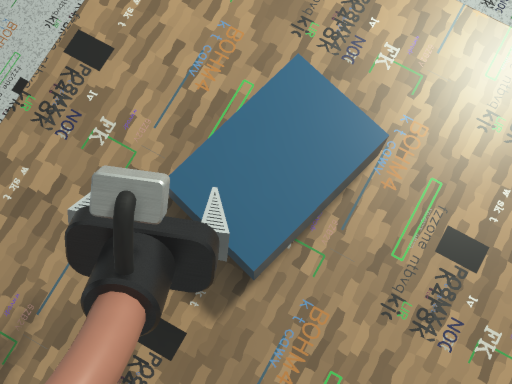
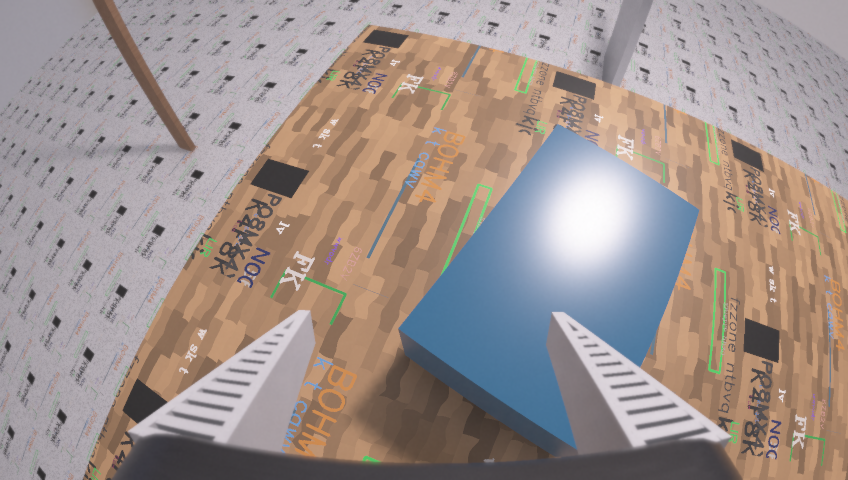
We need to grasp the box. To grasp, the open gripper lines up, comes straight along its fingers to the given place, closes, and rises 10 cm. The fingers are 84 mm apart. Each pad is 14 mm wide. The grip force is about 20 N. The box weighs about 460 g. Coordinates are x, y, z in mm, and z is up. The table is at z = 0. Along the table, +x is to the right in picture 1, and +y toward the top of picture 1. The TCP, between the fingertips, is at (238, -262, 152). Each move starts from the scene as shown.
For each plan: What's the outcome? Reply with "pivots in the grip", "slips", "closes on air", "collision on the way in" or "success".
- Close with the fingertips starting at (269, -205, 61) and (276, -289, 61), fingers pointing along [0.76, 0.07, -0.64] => collision on the way in
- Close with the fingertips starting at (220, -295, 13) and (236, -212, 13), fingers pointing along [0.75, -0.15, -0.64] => slips
